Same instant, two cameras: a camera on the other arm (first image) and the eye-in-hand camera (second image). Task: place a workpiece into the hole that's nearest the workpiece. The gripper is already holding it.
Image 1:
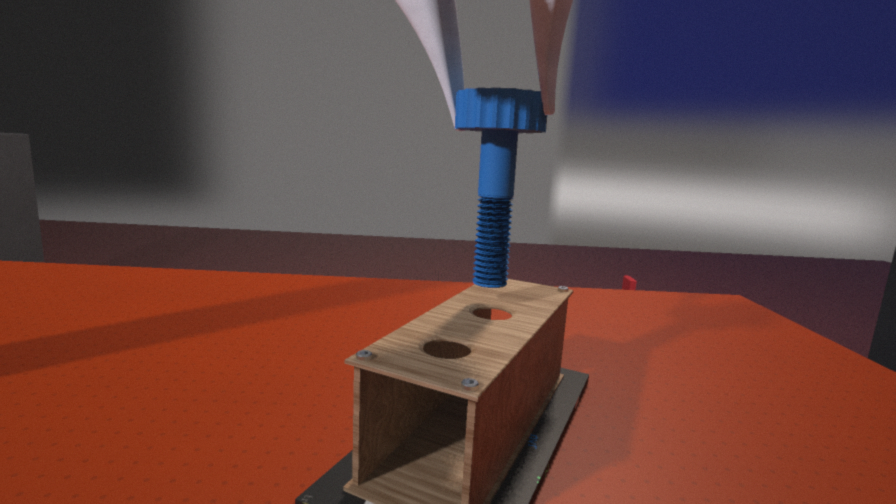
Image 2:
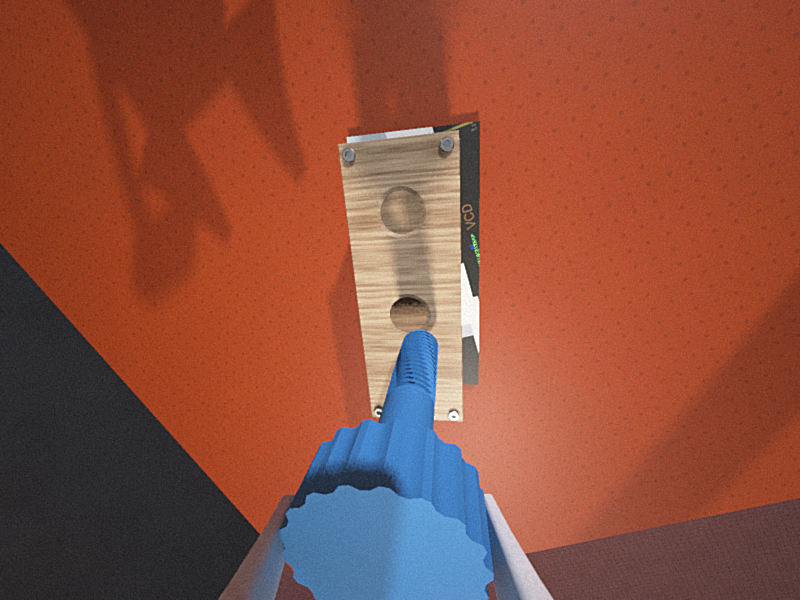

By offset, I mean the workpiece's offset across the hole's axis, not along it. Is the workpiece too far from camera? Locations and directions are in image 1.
Yes

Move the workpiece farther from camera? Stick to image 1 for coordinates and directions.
No

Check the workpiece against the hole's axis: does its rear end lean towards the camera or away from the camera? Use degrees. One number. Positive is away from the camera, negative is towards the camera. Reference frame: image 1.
1
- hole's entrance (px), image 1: (492, 311)
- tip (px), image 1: (489, 283)
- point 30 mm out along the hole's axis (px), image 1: (496, 257)
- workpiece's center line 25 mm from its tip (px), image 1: (492, 239)
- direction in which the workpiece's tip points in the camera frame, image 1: [-0.05, 0.98, 0.19]
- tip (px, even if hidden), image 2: (420, 345)
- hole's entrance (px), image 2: (408, 315)
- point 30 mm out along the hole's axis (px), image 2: (399, 339)
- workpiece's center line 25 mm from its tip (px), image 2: (415, 371)
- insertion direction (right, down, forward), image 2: [0.16, -0.32, 0.93]
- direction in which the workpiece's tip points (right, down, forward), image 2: [0.15, -0.34, 0.93]
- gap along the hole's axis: 11 mm
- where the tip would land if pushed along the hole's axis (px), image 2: (422, 336)
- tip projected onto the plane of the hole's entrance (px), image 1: (488, 303)
